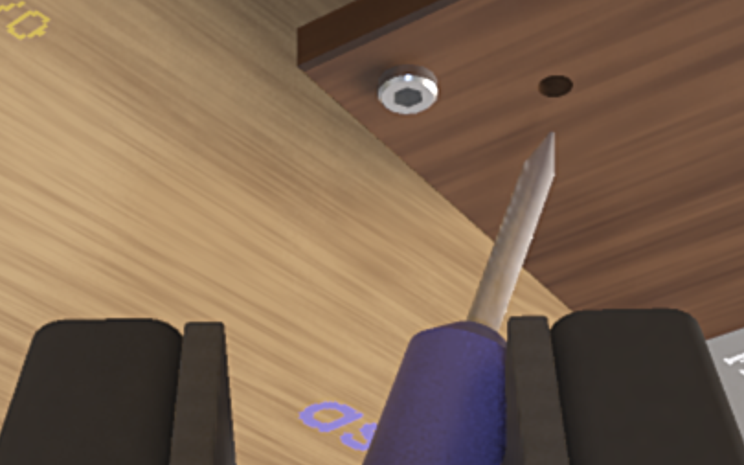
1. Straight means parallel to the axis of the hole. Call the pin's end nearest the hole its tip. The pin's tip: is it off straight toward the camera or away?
Away, by 3°.
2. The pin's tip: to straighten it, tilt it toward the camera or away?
Toward, by 3°.
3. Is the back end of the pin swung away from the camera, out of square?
No
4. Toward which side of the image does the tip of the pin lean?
Right
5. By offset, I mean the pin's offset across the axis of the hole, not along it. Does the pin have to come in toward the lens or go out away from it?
out
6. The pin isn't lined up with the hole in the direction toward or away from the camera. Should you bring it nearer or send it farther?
Farther
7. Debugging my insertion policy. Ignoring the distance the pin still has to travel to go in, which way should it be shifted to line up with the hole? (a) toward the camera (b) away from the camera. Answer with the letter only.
b
